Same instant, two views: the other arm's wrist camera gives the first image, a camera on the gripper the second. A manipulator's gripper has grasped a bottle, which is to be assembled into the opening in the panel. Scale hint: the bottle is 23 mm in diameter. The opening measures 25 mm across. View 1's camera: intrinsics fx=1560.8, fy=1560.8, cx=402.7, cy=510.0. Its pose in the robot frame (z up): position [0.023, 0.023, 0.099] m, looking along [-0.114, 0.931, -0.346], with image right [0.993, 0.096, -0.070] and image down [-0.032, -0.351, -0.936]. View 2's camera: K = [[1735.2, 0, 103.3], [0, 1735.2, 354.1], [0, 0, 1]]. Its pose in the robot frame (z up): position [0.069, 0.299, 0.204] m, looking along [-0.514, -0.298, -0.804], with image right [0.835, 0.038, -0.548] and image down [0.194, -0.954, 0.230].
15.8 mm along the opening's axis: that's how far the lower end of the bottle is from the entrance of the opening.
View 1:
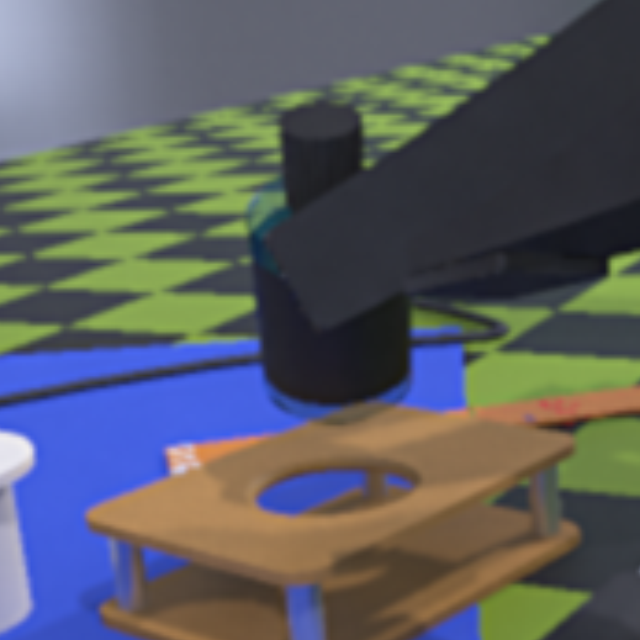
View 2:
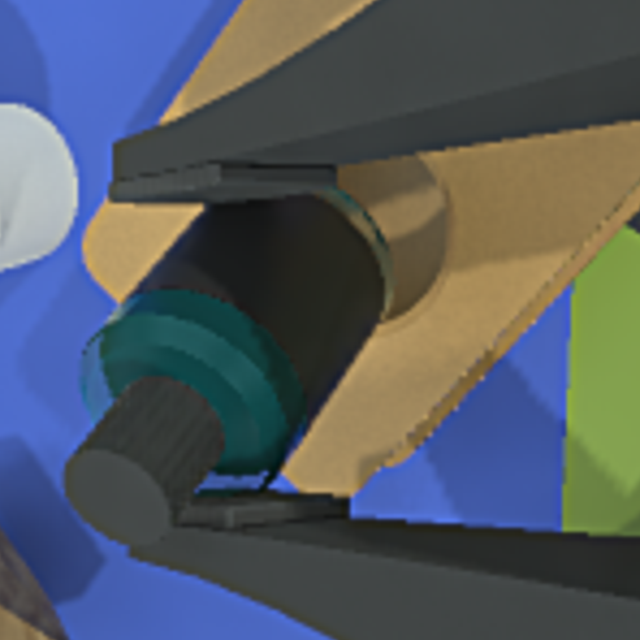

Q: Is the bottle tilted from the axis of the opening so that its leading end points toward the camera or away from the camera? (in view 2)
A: toward
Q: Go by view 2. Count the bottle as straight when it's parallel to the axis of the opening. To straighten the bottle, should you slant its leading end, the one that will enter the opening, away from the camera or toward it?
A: away
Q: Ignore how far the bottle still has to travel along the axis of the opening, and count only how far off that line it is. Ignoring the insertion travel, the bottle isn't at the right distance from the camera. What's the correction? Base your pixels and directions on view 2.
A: Move it farther from the camera.
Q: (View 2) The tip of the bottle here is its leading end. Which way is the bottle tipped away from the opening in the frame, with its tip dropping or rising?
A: rising
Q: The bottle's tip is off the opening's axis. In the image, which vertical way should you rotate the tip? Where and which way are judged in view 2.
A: Down
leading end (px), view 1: (339, 387)
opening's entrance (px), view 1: (333, 485)
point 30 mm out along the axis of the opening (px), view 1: (316, 298)
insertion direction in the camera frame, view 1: [0.07, 0.94, 0.35]
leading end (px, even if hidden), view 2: (303, 250)
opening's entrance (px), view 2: (346, 226)
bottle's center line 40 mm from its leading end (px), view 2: (139, 466)
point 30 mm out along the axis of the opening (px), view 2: (221, 275)
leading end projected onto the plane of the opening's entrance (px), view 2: (363, 226)
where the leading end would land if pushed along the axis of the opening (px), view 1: (347, 483)
